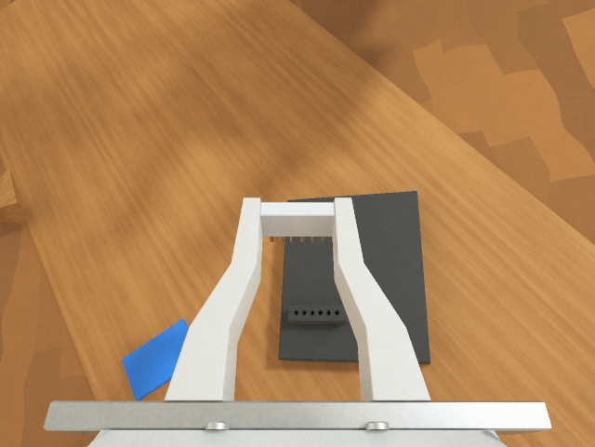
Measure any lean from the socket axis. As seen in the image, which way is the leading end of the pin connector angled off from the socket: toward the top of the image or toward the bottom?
bottom
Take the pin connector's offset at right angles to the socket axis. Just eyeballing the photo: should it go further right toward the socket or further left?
It should go further left.
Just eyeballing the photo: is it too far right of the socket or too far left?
It's too far right.
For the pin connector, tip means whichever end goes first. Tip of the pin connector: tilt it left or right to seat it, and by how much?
Right by 14°
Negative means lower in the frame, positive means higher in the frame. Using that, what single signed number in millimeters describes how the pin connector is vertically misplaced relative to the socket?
+15.9 mm
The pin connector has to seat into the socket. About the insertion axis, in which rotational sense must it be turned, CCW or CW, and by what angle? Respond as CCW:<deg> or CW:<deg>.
CW:3
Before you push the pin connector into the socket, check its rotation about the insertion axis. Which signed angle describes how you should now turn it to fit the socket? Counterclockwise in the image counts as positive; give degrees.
-3°
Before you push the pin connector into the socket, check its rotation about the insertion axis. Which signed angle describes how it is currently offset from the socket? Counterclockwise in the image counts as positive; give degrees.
+3°
